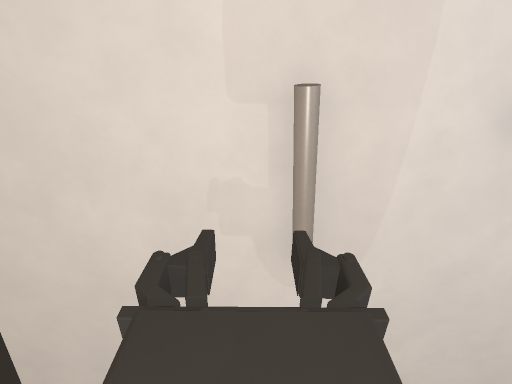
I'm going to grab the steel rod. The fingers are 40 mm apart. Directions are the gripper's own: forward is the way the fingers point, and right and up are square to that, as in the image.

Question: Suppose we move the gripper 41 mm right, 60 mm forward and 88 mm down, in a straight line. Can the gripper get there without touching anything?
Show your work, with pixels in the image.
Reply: Path of the gripper's tip: (253, 245) to (300, 286)
Height above the table: 124 mm to 64 mm
Nothing is in the way.
Answer: Yes

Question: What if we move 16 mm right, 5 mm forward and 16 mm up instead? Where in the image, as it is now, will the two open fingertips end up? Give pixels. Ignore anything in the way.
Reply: (246, 214) and (324, 215)

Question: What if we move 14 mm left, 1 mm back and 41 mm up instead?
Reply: (180, 173) and (268, 174)
